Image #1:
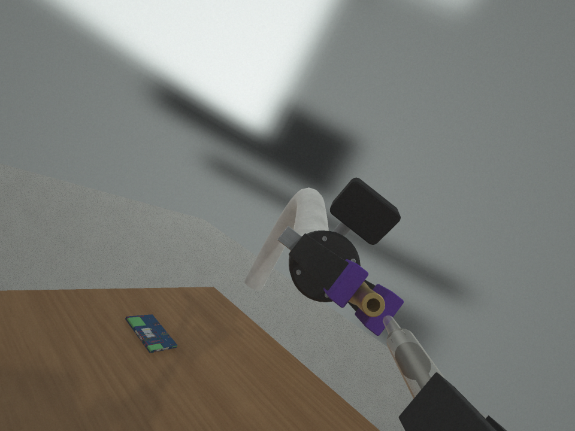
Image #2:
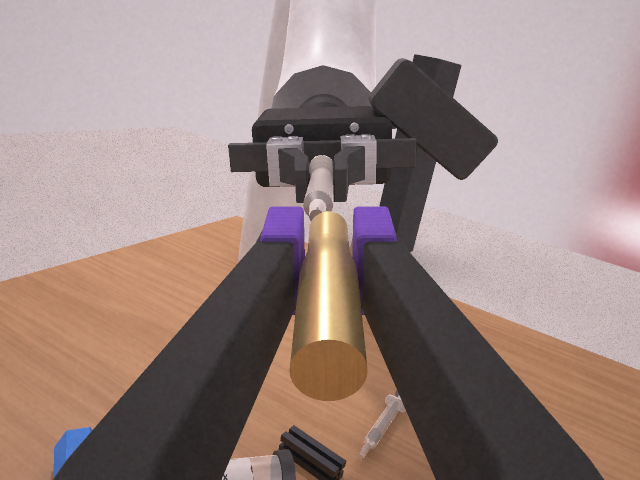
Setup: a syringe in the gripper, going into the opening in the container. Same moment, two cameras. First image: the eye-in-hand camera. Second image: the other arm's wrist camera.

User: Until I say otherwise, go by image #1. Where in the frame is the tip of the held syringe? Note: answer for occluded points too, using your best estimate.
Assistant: (388, 320)
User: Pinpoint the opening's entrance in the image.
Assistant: (373, 305)
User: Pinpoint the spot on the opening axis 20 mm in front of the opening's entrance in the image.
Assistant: (390, 318)
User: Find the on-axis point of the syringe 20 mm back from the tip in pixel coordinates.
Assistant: (403, 346)
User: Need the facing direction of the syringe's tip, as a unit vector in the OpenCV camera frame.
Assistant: [0.08, -0.08, 0.99]
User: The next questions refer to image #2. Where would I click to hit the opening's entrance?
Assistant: (328, 228)
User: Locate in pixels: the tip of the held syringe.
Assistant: (316, 216)
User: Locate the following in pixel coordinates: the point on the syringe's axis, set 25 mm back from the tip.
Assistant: (318, 201)
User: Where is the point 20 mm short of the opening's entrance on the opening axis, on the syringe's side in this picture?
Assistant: (328, 203)
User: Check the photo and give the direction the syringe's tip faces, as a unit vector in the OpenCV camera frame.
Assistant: [-0.01, 0.28, -0.96]
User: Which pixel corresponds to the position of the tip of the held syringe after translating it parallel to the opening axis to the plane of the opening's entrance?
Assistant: (315, 232)
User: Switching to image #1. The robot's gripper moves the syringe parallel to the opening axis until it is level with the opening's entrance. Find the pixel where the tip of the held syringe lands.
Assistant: (378, 312)
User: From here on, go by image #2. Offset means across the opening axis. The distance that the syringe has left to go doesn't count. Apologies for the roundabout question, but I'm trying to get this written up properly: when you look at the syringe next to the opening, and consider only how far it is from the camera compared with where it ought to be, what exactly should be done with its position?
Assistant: Move it closer to the camera
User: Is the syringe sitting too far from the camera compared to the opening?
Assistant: Yes
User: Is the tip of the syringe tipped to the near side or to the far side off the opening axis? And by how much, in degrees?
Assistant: 9.8° to the near side
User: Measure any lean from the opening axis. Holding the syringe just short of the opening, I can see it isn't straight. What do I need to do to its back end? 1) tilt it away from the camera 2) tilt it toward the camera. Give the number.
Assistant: 2
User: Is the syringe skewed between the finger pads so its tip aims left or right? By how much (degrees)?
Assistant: 0.4° left
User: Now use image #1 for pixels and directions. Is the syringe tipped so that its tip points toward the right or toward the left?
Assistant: Its tip points toward the right.
